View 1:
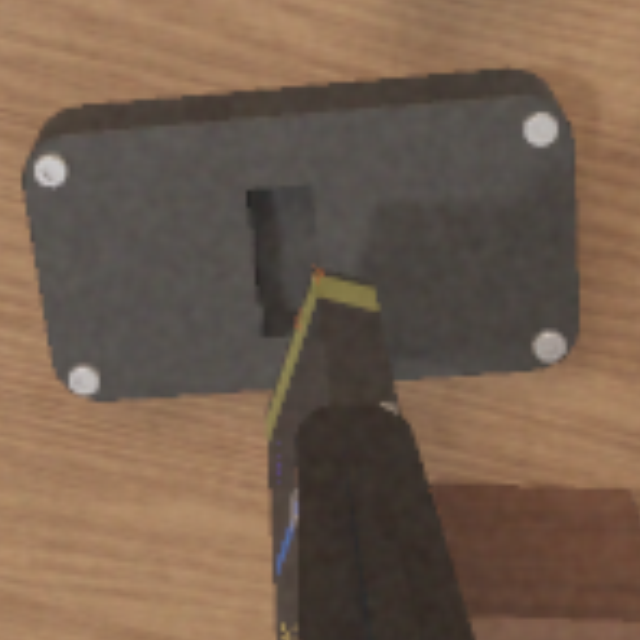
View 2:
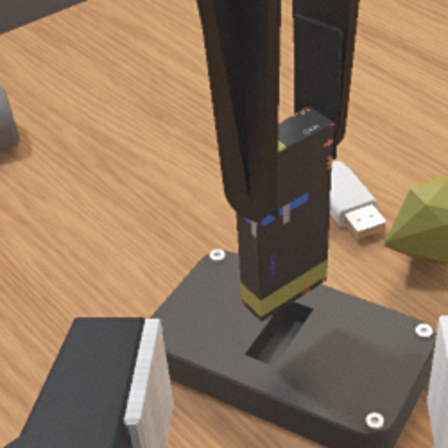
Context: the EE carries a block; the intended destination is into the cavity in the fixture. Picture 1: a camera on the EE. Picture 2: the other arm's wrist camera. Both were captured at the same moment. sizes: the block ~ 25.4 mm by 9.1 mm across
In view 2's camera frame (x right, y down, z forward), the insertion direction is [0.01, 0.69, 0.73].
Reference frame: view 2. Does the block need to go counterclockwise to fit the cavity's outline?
Yes
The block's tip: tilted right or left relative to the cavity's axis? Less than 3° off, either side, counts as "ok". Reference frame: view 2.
ok
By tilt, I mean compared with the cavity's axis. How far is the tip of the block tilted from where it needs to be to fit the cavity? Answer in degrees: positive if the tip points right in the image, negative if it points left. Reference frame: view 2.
-2°
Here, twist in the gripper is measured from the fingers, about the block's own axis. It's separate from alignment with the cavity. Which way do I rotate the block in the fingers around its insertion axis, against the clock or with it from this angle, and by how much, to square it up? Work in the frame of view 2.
Against the clock, 17°
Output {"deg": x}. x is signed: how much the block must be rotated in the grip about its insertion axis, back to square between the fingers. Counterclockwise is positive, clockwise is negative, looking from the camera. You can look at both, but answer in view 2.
{"deg": 17}
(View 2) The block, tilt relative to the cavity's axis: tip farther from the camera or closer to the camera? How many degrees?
Farther, 1°
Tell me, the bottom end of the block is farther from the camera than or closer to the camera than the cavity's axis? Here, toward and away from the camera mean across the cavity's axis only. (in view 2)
Closer
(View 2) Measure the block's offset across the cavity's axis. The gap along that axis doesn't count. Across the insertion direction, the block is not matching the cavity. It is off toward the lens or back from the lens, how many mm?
Toward the lens, 5 mm.
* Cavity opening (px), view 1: [286, 262]
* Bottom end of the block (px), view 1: [318, 346]
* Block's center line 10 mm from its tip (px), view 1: [322, 382]
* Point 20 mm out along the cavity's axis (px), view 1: [286, 321]
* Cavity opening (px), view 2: [280, 331]
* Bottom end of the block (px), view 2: [285, 292]
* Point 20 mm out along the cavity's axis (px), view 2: [277, 289]
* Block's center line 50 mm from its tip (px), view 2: [283, 161]
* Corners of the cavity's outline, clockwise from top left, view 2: [285, 298], [314, 308], [274, 366], [244, 354]
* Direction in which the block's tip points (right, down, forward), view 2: [-0.03, 0.67, 0.74]
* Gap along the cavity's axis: 23 mm
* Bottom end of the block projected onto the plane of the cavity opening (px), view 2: [288, 342]
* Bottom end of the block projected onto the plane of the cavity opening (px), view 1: [315, 276]
